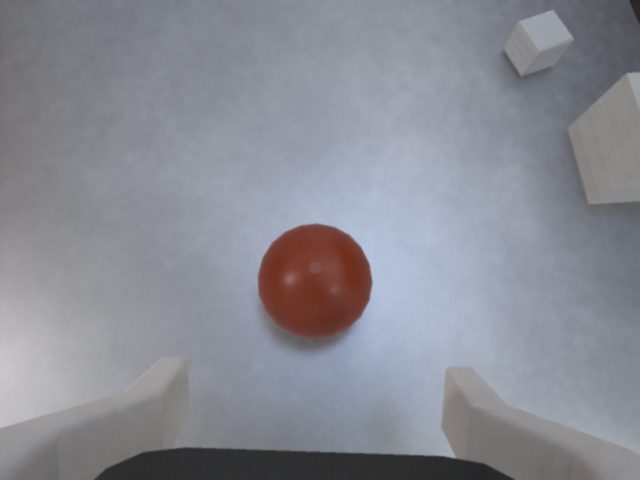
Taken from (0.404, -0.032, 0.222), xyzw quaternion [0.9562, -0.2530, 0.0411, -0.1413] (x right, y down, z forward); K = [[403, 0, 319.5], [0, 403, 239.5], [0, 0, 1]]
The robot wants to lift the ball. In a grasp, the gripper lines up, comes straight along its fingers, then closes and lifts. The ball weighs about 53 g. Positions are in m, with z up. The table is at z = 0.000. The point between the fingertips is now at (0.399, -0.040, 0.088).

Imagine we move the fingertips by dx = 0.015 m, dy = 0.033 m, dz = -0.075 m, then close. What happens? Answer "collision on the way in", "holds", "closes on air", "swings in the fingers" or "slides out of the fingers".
holds

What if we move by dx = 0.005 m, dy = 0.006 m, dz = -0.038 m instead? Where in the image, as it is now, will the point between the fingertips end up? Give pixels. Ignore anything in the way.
(320, 367)

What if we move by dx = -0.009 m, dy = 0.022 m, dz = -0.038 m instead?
(269, 349)

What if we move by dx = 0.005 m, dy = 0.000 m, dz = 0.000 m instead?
(329, 386)
